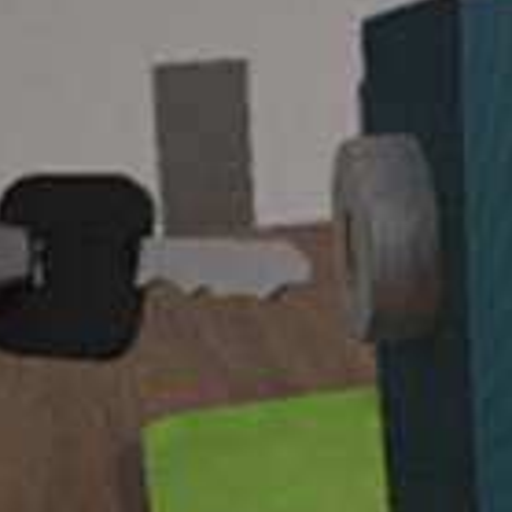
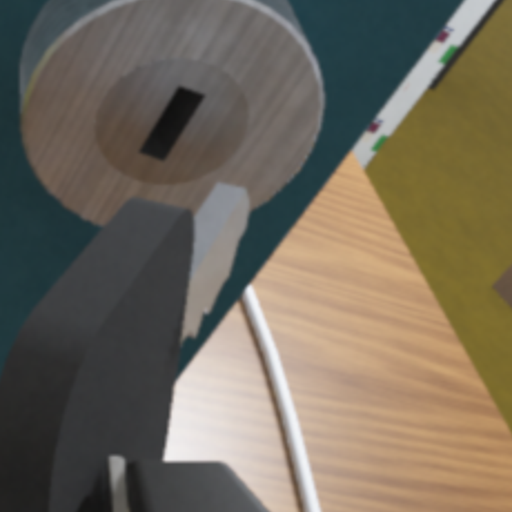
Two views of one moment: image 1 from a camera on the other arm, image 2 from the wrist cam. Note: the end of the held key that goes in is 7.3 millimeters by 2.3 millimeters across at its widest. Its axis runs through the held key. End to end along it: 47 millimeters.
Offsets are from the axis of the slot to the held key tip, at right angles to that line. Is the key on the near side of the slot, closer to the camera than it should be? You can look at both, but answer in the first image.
Yes
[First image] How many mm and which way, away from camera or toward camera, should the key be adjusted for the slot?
6.0 mm away from the camera.
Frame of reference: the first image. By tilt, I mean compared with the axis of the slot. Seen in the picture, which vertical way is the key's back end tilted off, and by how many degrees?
Up, 7°
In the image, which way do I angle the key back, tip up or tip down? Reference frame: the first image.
Tip up
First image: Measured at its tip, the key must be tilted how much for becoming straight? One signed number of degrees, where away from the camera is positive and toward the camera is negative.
+27°
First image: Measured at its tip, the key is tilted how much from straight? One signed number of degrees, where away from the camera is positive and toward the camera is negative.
-27°
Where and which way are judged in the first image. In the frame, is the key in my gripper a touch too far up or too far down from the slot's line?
down
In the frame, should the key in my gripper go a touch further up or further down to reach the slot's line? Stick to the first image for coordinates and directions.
up
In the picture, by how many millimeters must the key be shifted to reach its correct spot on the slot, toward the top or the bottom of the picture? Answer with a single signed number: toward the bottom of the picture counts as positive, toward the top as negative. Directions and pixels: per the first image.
-3.7 mm
